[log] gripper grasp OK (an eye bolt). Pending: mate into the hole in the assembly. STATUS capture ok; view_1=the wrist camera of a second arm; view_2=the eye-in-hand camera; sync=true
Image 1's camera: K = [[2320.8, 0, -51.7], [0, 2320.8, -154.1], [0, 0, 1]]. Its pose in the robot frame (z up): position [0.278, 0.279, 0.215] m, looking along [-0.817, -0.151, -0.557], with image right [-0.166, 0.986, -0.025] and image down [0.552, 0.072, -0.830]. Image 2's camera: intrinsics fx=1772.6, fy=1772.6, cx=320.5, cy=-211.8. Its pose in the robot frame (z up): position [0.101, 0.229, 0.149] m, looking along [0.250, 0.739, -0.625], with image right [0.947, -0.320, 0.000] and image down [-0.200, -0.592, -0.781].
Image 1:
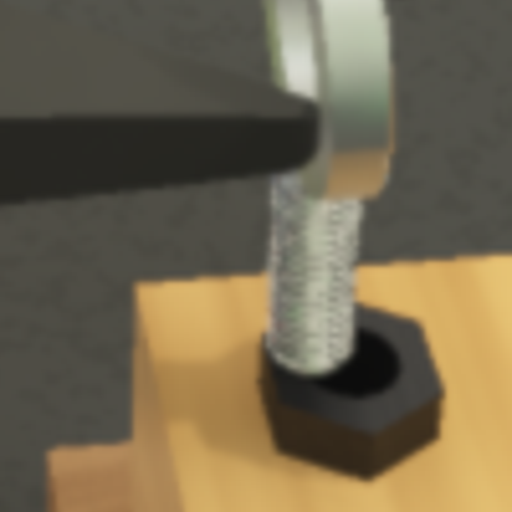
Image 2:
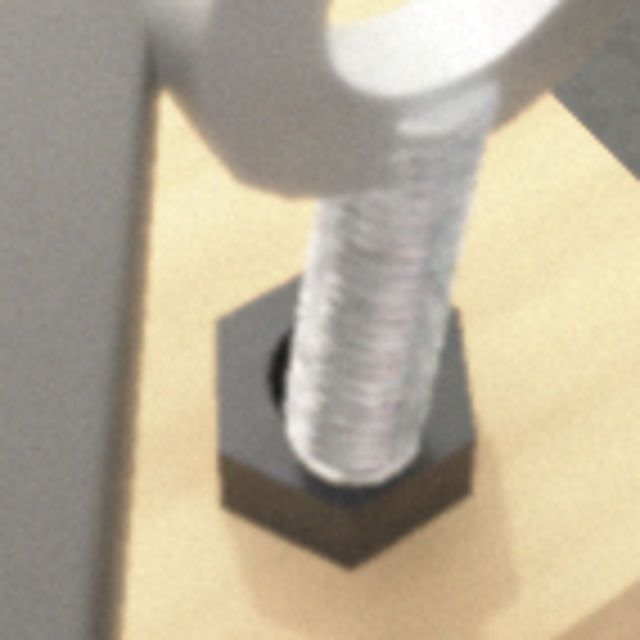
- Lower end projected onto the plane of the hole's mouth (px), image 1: (309, 351)

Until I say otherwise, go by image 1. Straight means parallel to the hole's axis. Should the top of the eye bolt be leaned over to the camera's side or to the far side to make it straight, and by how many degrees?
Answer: To the far side, 5 degrees.

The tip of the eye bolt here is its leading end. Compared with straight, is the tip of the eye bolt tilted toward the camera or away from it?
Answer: The tip is tilted 5° away from the camera.
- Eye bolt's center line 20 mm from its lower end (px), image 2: (392, 207)
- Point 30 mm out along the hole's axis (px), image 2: (346, 30)
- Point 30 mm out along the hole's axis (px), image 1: (376, 113)

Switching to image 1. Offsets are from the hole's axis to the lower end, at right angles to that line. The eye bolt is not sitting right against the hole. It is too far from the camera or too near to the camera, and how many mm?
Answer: Too far from the camera, by 0.6 mm.

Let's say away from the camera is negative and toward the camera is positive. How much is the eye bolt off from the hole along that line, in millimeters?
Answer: -0.6 mm
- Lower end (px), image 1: (309, 341)
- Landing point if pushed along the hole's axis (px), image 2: (352, 435)
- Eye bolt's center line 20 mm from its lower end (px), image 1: (316, 193)
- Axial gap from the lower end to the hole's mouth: 1.3 mm
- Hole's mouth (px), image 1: (351, 361)

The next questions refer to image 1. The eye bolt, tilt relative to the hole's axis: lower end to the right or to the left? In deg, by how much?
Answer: 2° right
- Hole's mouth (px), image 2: (342, 375)

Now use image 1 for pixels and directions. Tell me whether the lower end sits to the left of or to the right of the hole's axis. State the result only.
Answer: Left
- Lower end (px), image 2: (352, 424)
